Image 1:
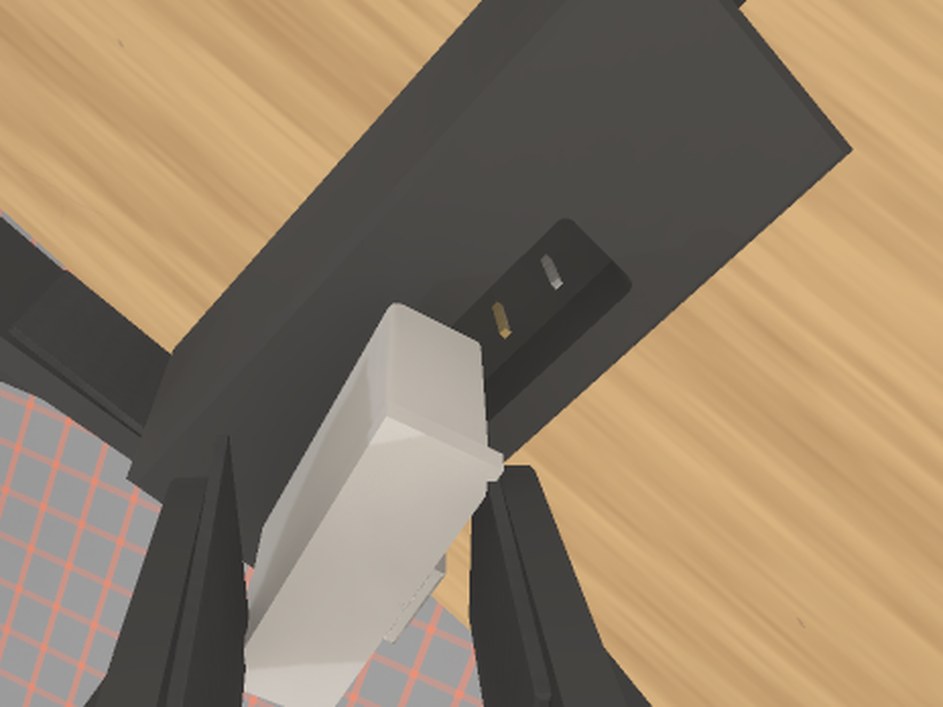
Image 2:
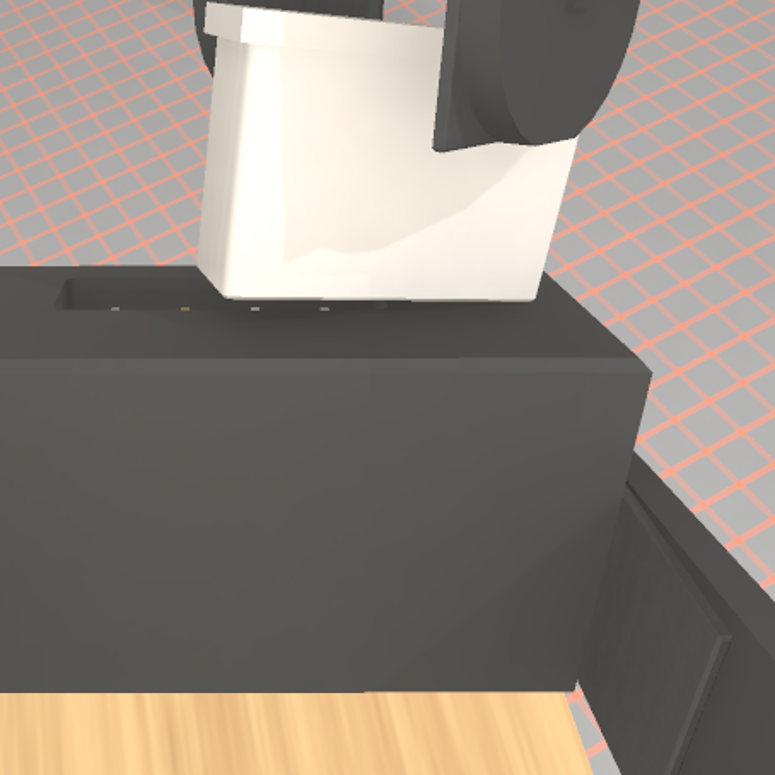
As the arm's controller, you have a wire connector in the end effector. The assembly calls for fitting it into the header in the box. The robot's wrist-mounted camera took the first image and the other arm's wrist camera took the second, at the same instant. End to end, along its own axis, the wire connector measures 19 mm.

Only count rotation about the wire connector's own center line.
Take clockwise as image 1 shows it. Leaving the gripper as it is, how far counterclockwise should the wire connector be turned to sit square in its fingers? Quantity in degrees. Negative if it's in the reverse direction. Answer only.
28
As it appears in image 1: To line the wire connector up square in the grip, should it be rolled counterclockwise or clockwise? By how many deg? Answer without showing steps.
Counterclockwise, 28°
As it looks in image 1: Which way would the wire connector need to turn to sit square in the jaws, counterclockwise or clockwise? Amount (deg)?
Counterclockwise, 28°
